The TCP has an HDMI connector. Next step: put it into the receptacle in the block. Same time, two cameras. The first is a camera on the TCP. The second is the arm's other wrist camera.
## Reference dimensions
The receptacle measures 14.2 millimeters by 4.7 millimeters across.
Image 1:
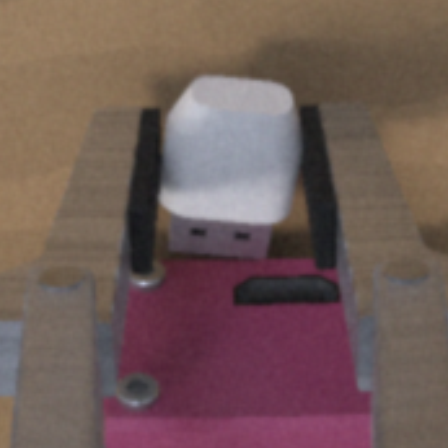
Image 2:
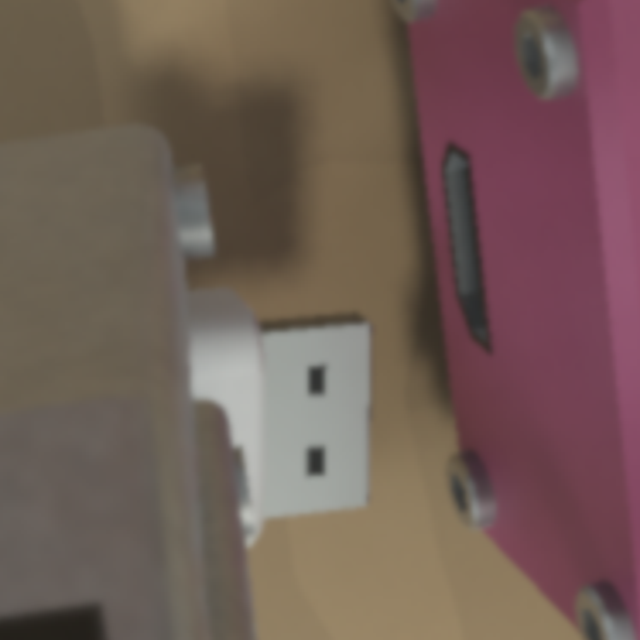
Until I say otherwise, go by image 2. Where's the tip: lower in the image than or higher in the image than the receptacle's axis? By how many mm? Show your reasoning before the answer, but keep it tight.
Tip at [361, 404], receptacle at [465, 243]
Gap along the axis ≈ 9.7 mm
Pushed straight in, it lands at [482, 373]
Its miss has a component of 129.8 px toward the bottom of the picture
Scale that way ≈ 13.63 px/mm
Offset = 129.8 / 13.63 = 9.5 mm
Final answer: lower, 9.5 mm
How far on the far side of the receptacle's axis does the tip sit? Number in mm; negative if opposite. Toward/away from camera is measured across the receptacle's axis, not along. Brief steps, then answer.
Image 2: tip at [361, 404], receptacle at [465, 243]
Image 1: tip at [216, 245], receptacle at [286, 289]
Let g be the gap along the axis, d the offset away from image 2's camera, and s the offset downward in image 2
s ≈ 9.5 mm
In image 2 it looks 10.3 mm out along the axis: 0.95 g + 0.33 d - 0.01 s = 10.3
In image 1 it looks -10.1 mm across the axis (right is positive): -0.44 d - 0.9 s = -10.1
Solving: g = 9.7 mm, d = 3.5 mm
Final answer: 3.5
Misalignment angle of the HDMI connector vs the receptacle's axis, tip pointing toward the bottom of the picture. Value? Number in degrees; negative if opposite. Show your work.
Tip at [361, 404]
10 mm back along its center line: [231, 417]
If it were straight, that would be at [232, 437]
The difference has a component of 19.3 px toward the top of the picture
At about 14.02 px/mm, that's 19.3 / 14.02 = 1.4 mm
Its back end leans asin(1.4 / 10) = 8° that way, so its tip points toward the bottom of the picture
Final answer: 8
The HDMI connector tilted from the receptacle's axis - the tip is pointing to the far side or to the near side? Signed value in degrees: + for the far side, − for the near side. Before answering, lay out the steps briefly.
If it were straight, the HDMI connector would be seen about 74° from end-on
It's seen about 71° from end-on
Its back end leans 74 - 71 = 3° to the near side, so its tip points to the far side
Final answer: 3
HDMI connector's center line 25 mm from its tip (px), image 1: [239, 106]
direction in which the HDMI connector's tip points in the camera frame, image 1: [-0.15, 0.88, 0.44]
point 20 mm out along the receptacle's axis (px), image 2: [208, 305]
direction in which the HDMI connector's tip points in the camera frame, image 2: [0.96, -0.04, 0.29]
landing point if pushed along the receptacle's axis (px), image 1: [218, 293]
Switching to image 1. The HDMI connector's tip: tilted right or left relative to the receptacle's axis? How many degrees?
left, 9°
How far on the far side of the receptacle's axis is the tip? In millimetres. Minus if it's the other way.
-0.6
